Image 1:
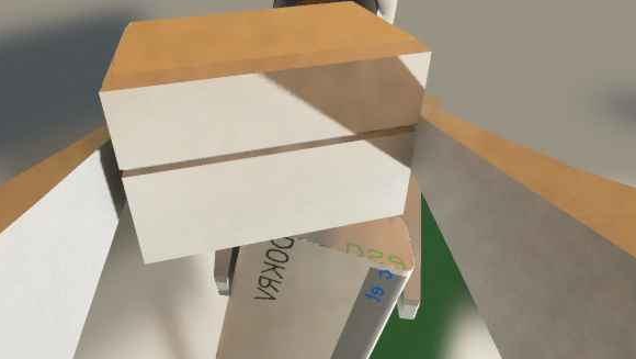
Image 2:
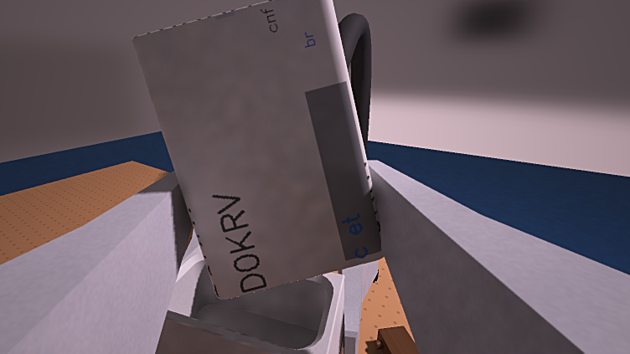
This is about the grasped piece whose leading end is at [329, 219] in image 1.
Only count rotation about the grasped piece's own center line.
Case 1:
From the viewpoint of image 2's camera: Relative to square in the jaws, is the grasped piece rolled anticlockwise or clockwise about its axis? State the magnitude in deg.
anticlockwise, 2°
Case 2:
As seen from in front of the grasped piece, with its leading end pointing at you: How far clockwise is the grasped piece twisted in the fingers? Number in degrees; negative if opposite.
+2
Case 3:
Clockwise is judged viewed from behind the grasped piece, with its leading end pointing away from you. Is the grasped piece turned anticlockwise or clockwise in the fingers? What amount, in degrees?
anticlockwise, 2°
